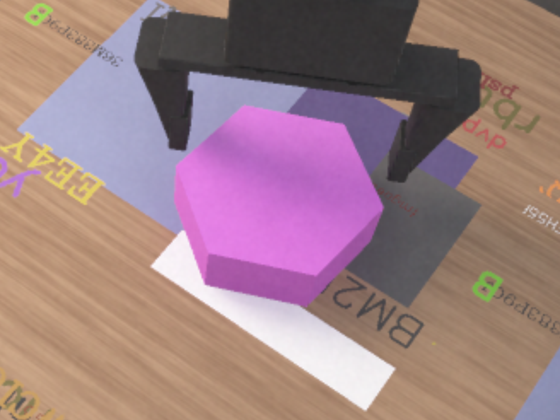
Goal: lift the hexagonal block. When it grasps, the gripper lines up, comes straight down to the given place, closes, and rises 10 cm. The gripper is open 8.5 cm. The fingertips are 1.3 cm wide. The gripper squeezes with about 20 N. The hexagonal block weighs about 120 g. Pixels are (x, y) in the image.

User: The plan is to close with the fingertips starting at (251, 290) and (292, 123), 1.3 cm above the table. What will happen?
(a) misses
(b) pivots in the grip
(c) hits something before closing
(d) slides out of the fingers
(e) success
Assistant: e
